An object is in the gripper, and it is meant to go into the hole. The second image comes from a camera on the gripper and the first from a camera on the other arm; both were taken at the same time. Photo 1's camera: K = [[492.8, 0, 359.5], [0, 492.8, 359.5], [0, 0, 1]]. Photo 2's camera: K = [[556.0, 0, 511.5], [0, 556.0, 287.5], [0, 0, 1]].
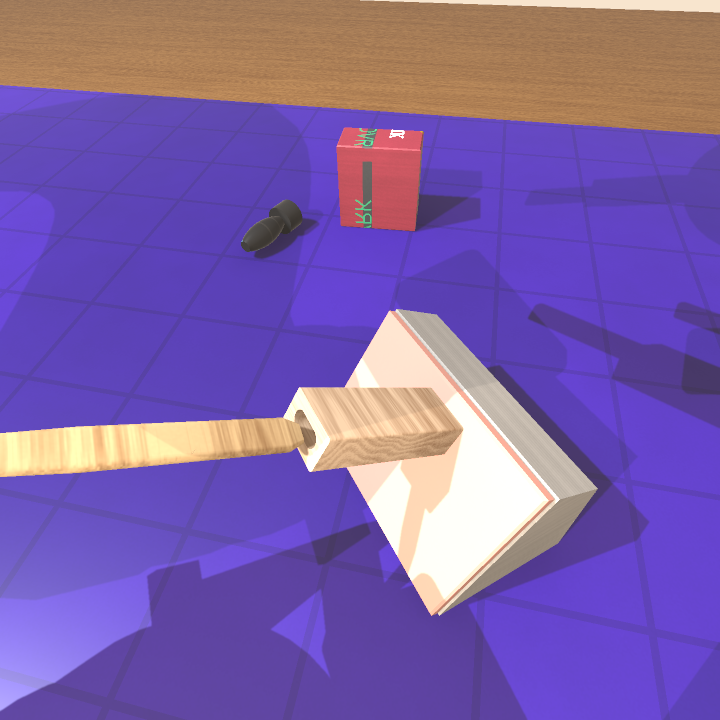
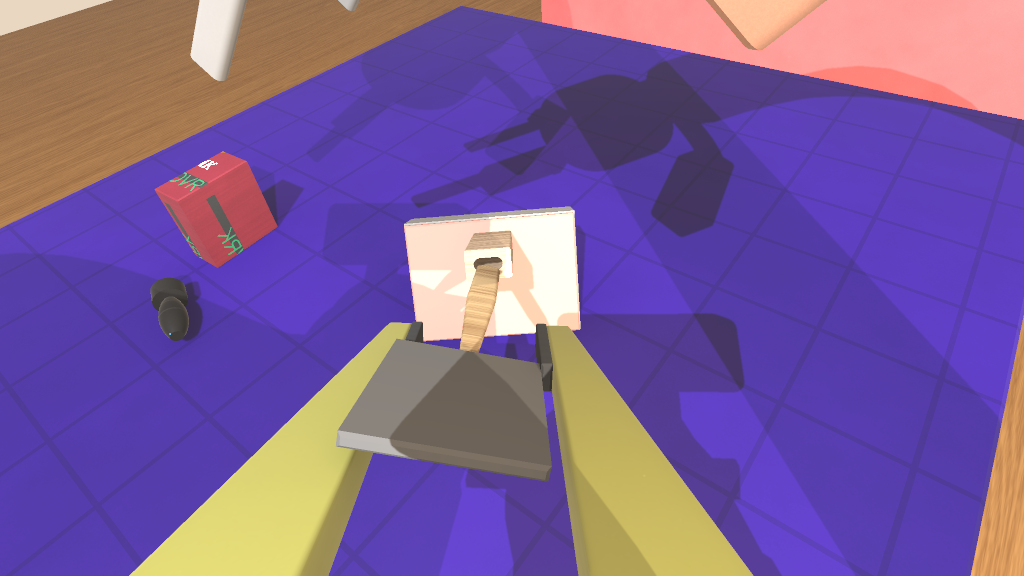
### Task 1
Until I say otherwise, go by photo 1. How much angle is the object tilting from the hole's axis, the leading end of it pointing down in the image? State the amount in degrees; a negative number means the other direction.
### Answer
0

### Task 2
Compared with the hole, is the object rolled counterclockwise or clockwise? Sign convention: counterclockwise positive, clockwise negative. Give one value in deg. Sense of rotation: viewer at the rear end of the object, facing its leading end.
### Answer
-15

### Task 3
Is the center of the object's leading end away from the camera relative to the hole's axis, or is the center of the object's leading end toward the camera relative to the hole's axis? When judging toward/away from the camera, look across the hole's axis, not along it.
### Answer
away

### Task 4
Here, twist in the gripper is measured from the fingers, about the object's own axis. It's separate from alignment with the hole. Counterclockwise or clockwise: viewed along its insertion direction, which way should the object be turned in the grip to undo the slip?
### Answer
It should be turned counterclockwise in the grip.

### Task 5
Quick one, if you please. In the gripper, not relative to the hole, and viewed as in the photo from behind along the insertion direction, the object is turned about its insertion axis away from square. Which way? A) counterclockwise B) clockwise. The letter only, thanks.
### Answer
B

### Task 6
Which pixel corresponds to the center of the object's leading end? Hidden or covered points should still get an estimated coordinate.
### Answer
[300, 433]

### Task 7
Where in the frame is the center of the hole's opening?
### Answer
[304, 428]

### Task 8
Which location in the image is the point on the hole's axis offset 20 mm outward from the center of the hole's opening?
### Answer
[223, 434]

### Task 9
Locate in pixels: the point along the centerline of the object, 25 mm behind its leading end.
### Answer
[193, 441]

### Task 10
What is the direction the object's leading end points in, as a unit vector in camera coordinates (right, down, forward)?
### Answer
[0.77, 0.04, 0.64]

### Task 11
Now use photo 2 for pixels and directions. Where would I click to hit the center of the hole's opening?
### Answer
[488, 264]

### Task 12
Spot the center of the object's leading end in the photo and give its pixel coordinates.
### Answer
[488, 268]

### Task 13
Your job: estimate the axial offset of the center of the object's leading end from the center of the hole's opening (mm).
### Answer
0.8

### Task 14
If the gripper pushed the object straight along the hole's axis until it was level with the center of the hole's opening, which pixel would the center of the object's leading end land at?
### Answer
[488, 267]

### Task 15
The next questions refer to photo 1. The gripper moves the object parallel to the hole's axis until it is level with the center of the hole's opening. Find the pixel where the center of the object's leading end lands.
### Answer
[302, 433]
